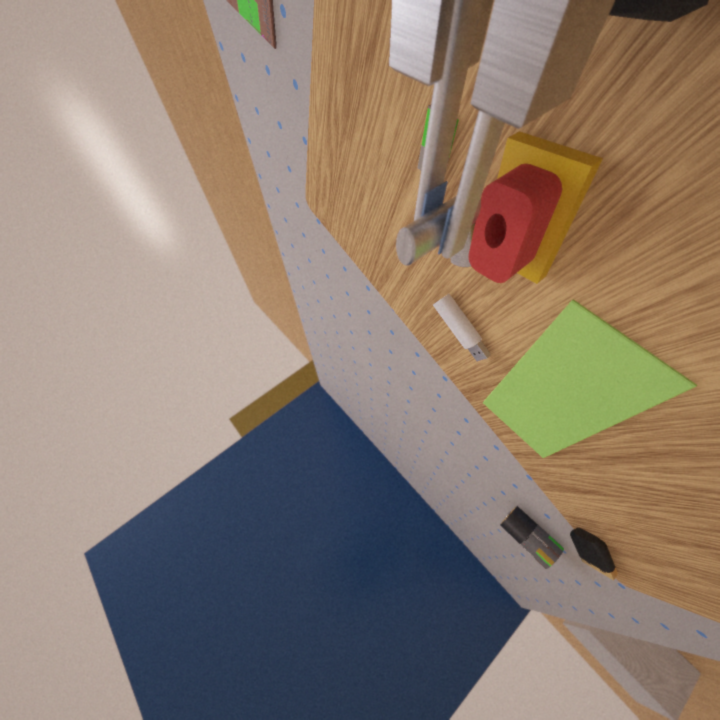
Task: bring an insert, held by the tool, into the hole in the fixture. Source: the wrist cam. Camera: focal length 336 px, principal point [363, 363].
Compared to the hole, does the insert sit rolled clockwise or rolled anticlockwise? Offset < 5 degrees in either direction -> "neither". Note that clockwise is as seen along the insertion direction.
Clockwise
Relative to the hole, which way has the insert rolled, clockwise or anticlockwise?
Clockwise
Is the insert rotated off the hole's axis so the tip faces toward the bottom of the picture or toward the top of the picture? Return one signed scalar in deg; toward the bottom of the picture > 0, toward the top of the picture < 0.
1
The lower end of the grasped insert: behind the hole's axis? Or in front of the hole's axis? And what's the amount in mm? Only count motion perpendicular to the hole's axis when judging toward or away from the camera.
In front, 8 mm
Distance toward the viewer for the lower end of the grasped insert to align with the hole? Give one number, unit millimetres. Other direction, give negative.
-8
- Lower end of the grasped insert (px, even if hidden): [471, 206]
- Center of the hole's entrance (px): [495, 231]
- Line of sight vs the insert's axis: 45 degrees
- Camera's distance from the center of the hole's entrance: 15.8 cm
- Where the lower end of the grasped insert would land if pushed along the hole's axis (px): [493, 192]
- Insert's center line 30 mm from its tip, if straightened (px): [413, 243]
